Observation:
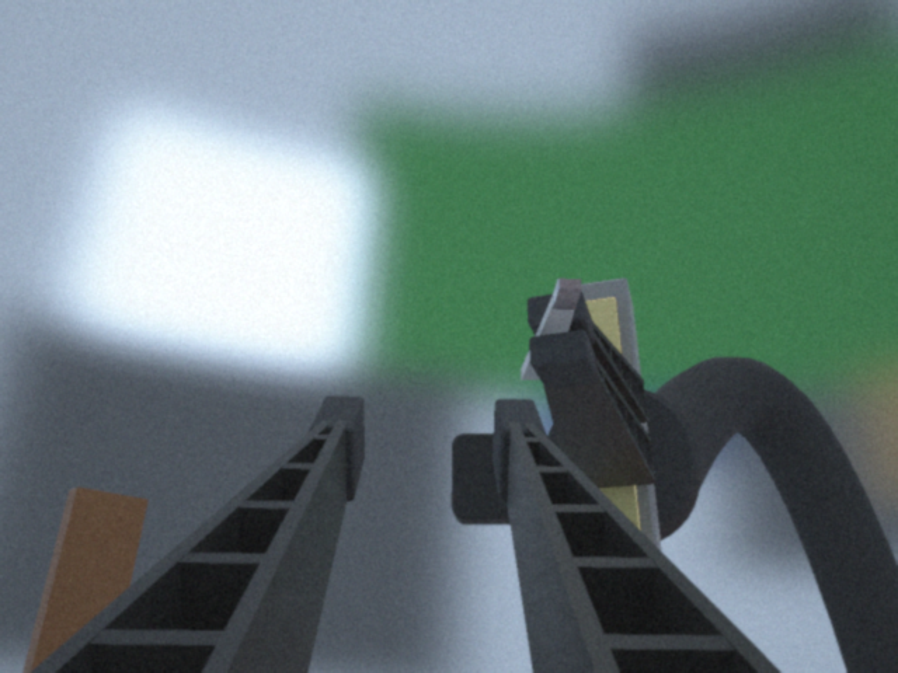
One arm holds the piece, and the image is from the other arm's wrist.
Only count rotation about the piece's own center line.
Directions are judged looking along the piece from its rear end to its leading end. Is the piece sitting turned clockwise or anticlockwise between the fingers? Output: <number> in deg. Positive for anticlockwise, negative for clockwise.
0
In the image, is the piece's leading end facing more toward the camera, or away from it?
toward
